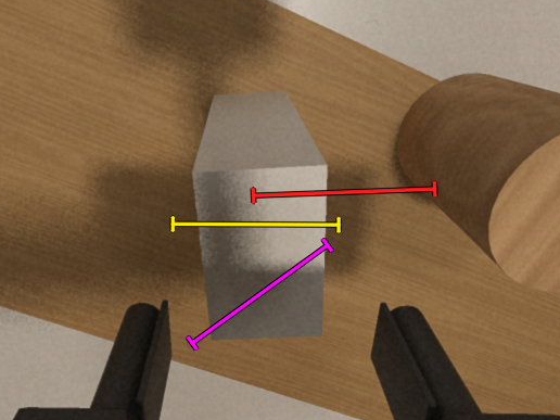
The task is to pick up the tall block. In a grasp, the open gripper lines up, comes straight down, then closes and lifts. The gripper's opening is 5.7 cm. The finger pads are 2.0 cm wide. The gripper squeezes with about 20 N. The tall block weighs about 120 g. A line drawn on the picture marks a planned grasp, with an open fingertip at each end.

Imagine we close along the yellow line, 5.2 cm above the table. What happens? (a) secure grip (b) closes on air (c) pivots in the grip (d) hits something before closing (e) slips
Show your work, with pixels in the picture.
Open fingertips: (172, 223) and (338, 224)
Way in: clear.
The fingers overlap it by 3.3 cm from their tips.
Width at the pads: 3.1 cm
Once gripped, the pads press on it head-on.
Weight: about 120 g
Center of mass: (256, 188), 0.9 cm horizontally from the middle of where it's gripped
The pads can hold that.
Answer: a
